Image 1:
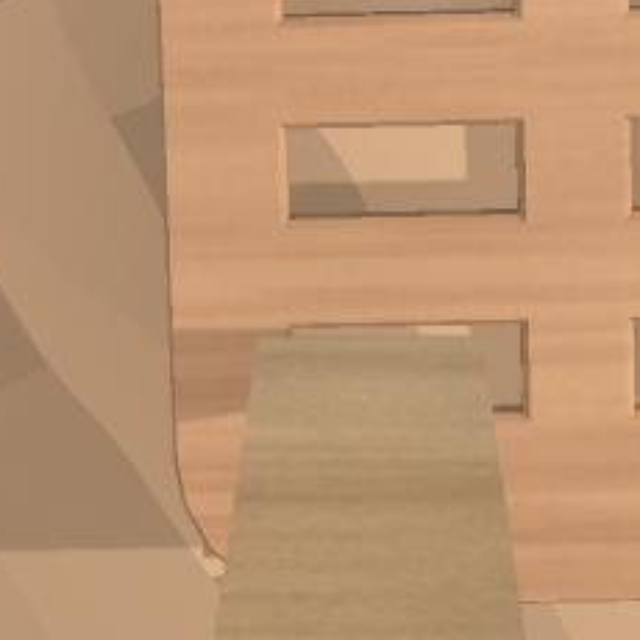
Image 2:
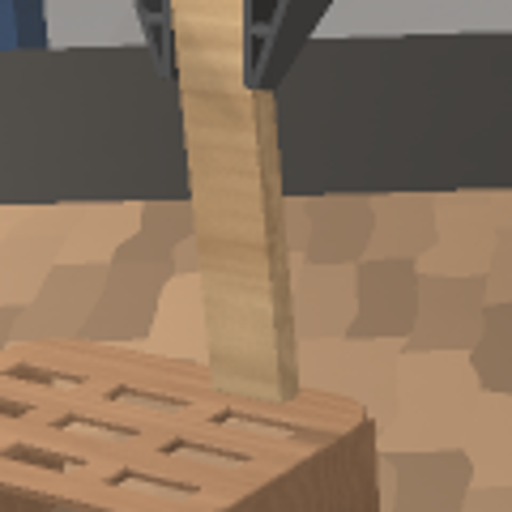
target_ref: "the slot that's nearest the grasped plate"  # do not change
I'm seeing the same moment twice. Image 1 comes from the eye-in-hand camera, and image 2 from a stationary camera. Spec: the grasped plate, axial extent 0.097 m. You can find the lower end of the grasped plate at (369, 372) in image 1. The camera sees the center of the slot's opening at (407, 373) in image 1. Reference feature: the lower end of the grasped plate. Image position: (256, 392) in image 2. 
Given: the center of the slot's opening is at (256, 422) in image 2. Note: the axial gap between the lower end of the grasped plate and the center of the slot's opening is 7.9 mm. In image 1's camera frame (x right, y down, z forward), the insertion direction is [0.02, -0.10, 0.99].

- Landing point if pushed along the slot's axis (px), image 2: (259, 429)
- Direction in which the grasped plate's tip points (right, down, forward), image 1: [0.00, -0.10, 1.00]
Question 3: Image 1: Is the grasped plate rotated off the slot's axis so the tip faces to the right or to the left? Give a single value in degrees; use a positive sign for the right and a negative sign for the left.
-1
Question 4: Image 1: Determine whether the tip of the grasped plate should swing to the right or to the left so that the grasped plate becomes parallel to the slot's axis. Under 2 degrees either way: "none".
none
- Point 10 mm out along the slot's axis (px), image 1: (407, 418)
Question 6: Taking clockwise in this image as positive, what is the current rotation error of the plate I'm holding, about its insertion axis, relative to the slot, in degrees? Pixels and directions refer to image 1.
+2°
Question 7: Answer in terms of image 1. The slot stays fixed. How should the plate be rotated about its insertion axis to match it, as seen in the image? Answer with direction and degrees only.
counterclockwise 2 degrees
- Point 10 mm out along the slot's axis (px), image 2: (252, 375)
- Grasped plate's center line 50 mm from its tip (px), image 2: (231, 144)
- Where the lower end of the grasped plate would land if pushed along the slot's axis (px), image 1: (371, 338)
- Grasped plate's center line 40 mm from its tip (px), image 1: (369, 602)
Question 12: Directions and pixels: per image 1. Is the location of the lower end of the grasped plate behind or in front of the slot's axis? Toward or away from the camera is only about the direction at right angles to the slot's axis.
In front
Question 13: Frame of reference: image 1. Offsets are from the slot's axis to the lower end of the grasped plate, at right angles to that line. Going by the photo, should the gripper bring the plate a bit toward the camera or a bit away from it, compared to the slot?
A bit away from the camera, 2.8 mm.
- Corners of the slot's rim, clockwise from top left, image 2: (208, 420), (230, 407), (305, 423), (283, 437)
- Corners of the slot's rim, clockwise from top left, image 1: (291, 331), (521, 326), (523, 415), (294, 419)
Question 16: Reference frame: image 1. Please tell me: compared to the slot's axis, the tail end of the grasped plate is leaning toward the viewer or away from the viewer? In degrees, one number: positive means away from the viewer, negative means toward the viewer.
0
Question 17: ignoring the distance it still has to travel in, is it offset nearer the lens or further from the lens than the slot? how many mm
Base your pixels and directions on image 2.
nearer the lens, 4.1 mm
